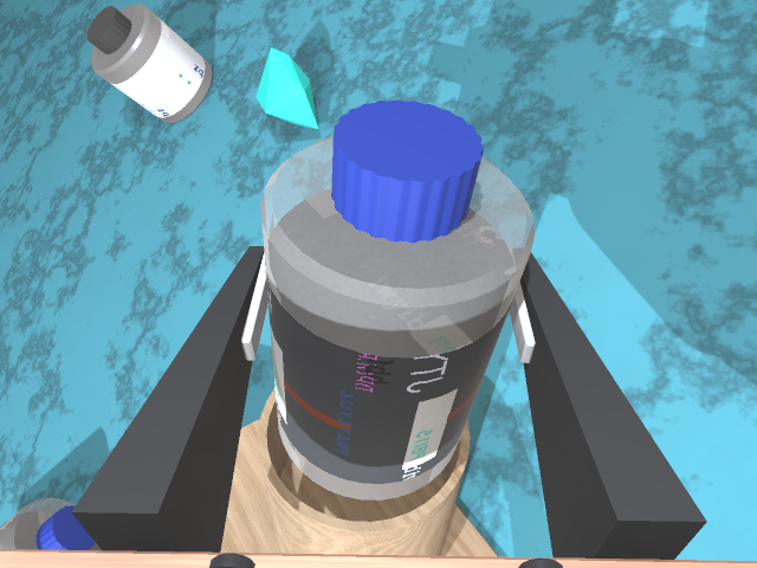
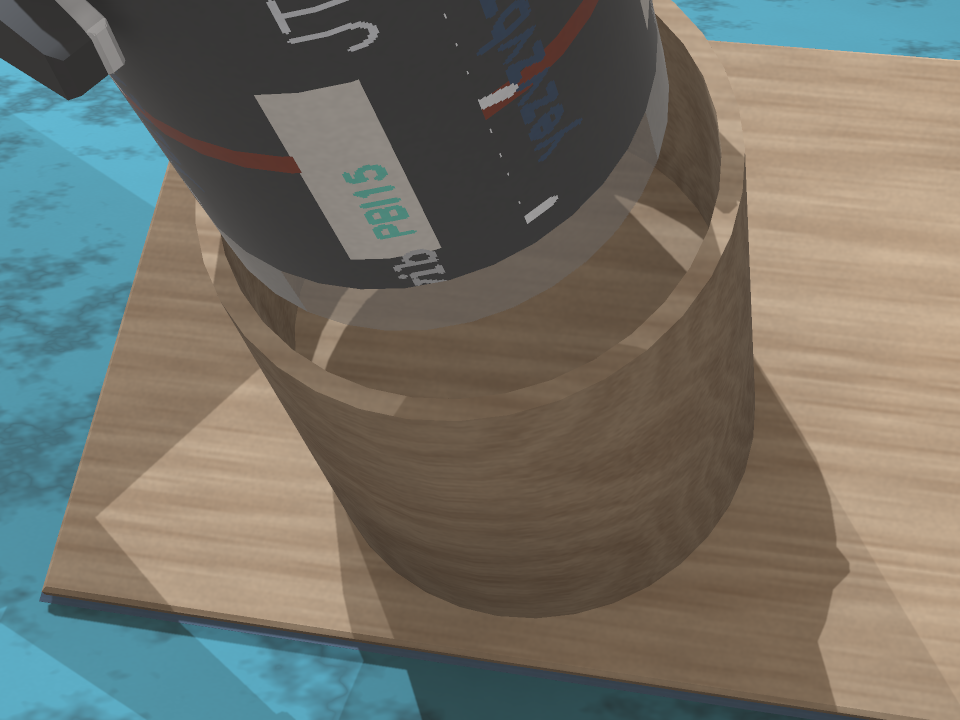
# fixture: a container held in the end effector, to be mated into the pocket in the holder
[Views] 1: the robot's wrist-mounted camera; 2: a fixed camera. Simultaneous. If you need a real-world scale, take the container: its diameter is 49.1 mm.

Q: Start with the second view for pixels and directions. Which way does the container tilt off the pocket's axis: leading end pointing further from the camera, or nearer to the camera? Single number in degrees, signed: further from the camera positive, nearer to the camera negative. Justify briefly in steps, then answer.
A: If it were straight, the container would be seen about 33° from end-on
It's seen about 35° from end-on
Its back end leans 35 - 33 = 2° further from the camera, so its leading end points nearer to the camera
Final answer: -2
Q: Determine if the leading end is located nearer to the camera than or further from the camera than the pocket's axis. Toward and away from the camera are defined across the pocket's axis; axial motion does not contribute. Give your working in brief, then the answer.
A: The second view: leading end at (435, 125), pocket at (464, 165)
The first view: leading end at (369, 414), pocket at (364, 426)
Let g be the gap along the axis, d the offset away from the second view's camera, and s the offset to the right in the second view
s ≈ -1.7 mm
In the second view it looks 4.8 mm out along the axis: 0.53 g + 0.85 d + 0.01 s = 4.8
In the first view it looks 3.2 mm out along the axis: 0.54 g - 0.74 d + 0.4 s = 3.2
Solving: g = 8.1 mm, d = 0.6 mm
Final answer: Further
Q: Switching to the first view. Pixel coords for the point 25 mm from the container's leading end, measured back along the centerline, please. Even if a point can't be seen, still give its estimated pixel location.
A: (377, 359)
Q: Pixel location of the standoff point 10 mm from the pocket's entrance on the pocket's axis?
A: (365, 405)
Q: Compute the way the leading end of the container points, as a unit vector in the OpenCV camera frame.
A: [-0.09, 0.69, 0.72]
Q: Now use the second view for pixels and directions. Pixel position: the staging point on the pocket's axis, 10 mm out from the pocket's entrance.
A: (449, 115)
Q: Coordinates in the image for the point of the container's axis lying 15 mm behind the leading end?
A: (398, 43)
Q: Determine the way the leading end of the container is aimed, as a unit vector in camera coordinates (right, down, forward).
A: [0.21, 0.42, 0.88]
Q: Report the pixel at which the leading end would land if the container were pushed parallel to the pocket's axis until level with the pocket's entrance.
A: (447, 164)
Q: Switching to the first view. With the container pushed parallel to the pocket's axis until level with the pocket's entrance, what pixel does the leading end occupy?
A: (368, 430)
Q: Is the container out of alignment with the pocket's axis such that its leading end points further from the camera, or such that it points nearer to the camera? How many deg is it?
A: 3° further
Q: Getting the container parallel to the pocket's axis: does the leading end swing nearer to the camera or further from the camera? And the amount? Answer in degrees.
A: 3° nearer
